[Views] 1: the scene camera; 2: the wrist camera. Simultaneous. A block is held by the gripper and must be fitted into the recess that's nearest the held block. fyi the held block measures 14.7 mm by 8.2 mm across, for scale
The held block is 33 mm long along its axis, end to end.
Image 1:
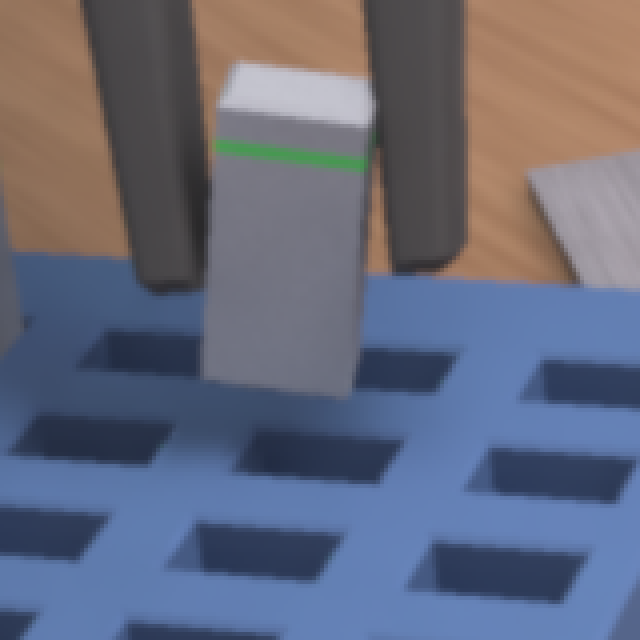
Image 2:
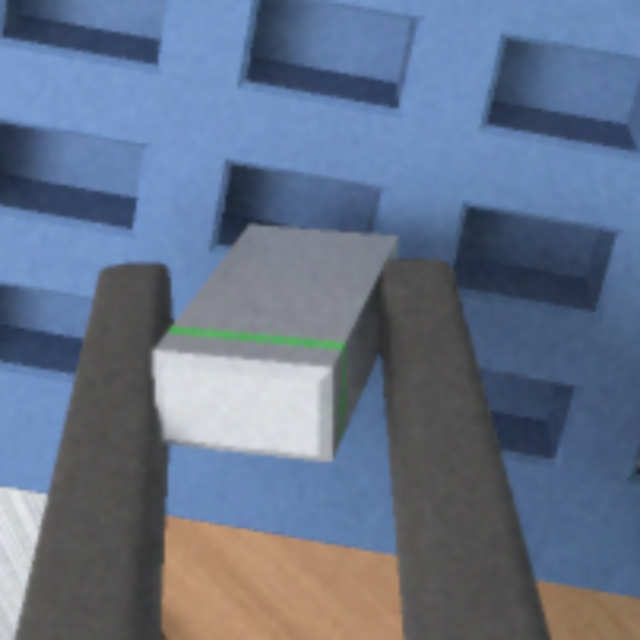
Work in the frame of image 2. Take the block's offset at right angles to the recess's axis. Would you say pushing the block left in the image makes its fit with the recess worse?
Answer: No

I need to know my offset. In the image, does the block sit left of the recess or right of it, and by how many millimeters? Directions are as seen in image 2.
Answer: Right of it, 3 mm

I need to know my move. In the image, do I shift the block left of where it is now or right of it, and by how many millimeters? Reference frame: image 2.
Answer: Left of it, 3 mm

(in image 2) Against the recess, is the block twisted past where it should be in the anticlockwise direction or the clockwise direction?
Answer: anticlockwise

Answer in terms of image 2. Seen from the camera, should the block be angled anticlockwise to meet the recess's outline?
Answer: No

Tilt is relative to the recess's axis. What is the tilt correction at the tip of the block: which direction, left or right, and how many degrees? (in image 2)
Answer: Left, 11°

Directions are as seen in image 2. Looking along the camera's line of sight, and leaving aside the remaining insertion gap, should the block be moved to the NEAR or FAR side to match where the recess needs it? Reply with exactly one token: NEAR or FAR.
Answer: NEAR

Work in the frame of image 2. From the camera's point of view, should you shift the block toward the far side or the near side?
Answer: The near side

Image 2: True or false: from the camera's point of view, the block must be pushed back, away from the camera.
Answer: False

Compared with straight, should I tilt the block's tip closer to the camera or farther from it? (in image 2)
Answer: Closer to the camera.
